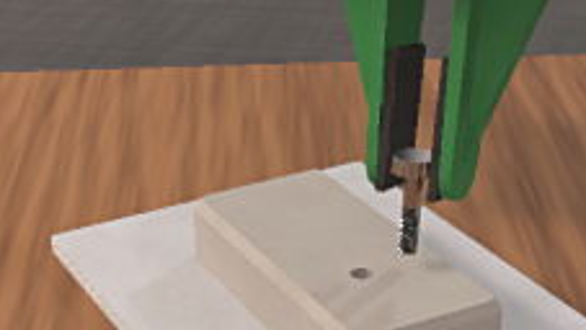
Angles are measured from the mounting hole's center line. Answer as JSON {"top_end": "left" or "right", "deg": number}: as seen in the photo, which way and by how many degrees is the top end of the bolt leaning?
{"top_end": "right", "deg": 3}
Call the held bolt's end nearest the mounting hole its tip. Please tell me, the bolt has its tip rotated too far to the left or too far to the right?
Too far to the left.
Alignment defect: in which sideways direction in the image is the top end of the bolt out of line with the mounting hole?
Right
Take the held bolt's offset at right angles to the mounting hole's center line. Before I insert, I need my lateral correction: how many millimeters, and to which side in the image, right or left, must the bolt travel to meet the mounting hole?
9 mm, left
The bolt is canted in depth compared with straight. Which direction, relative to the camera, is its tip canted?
Toward the camera
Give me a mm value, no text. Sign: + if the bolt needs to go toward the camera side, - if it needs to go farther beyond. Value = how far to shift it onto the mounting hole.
4
